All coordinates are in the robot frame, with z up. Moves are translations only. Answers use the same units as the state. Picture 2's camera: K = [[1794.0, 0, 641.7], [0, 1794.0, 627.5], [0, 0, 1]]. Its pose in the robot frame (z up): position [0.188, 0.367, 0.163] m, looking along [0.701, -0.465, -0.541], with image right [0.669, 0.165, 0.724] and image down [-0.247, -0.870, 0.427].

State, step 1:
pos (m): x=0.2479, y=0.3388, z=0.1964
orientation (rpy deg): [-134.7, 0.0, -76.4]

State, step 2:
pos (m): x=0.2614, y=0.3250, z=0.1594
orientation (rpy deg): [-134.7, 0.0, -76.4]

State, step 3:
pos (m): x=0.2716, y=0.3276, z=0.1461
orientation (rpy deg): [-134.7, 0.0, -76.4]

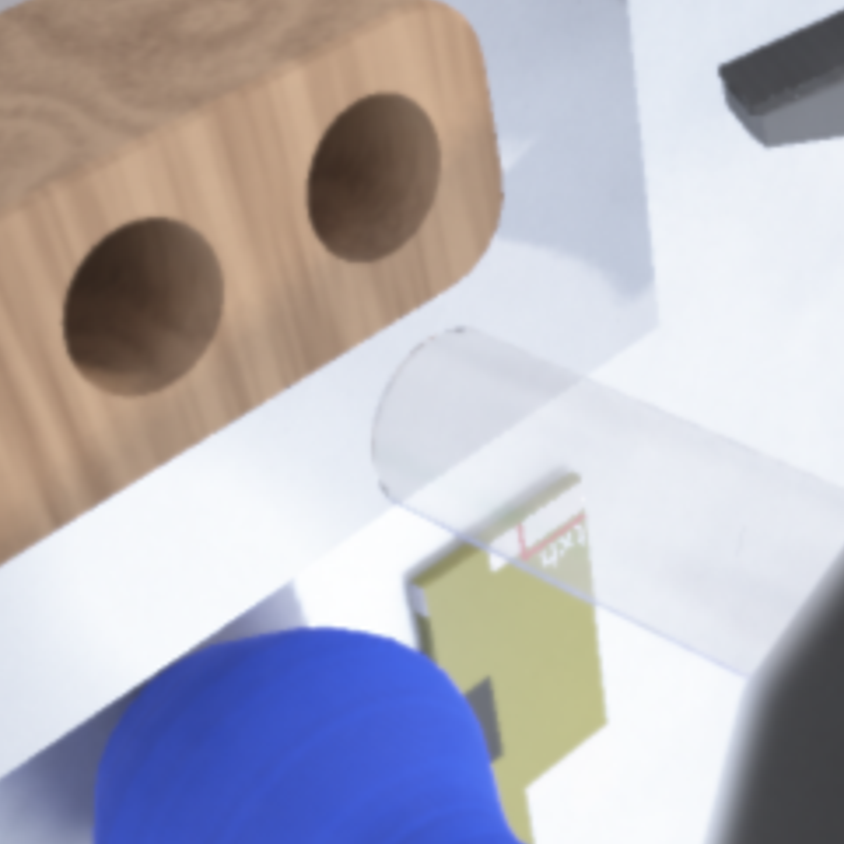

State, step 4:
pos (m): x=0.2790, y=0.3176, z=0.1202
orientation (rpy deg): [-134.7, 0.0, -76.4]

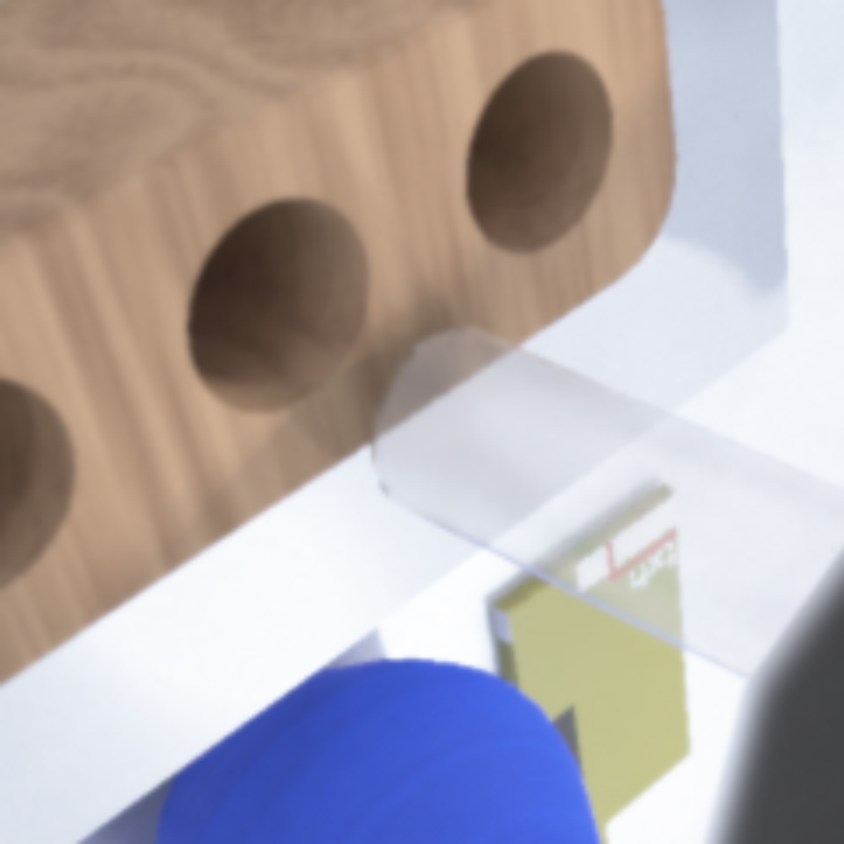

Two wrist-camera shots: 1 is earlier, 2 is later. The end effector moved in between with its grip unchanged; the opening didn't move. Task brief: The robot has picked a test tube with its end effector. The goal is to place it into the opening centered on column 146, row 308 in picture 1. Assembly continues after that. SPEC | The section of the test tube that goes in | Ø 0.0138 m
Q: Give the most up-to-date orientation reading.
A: [-134.7, 0.0, -76.4]
